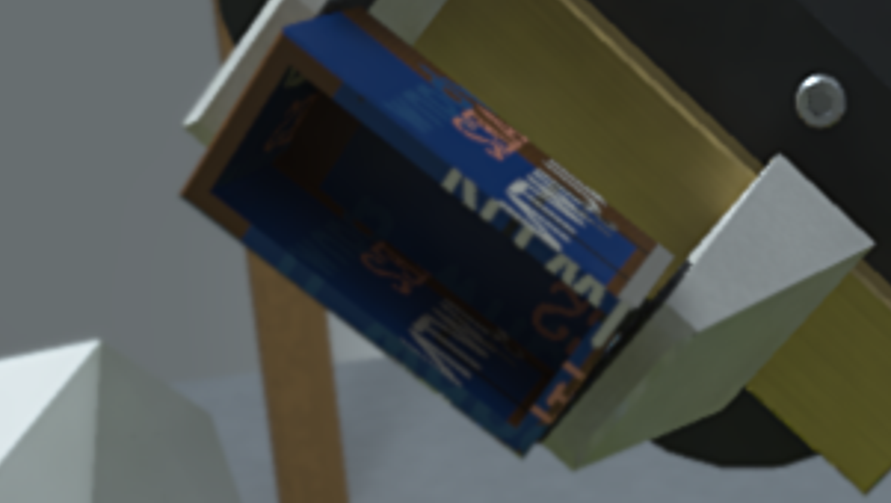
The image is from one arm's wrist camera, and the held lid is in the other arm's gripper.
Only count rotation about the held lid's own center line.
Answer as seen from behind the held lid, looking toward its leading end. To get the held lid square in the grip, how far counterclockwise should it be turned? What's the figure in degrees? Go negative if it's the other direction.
4

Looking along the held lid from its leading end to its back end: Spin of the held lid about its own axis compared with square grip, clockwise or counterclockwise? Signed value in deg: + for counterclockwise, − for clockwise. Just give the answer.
4
